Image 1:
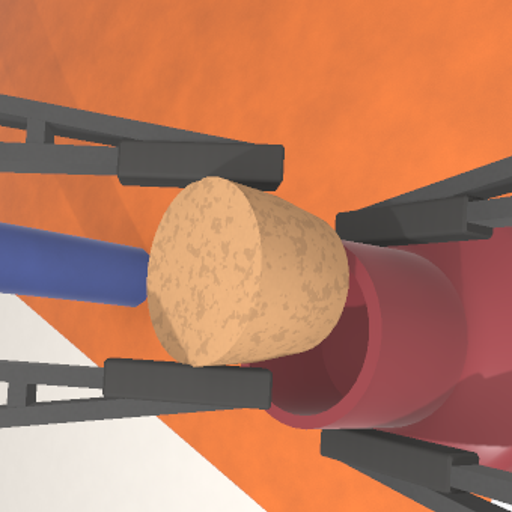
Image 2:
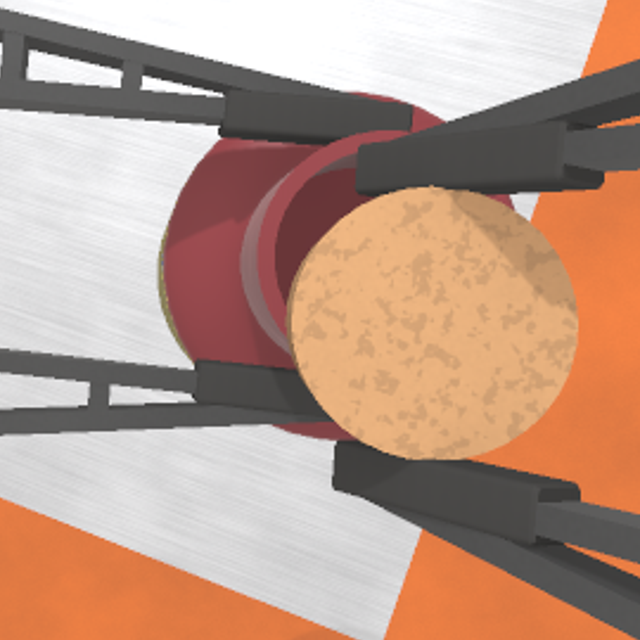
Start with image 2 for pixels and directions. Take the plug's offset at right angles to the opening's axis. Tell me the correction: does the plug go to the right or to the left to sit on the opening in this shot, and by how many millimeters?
To the right, 0.8 millimeters

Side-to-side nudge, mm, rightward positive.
0.8 mm

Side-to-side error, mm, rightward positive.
-0.8 mm

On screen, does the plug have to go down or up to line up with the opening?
Up

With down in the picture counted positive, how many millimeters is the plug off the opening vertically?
9.1 mm
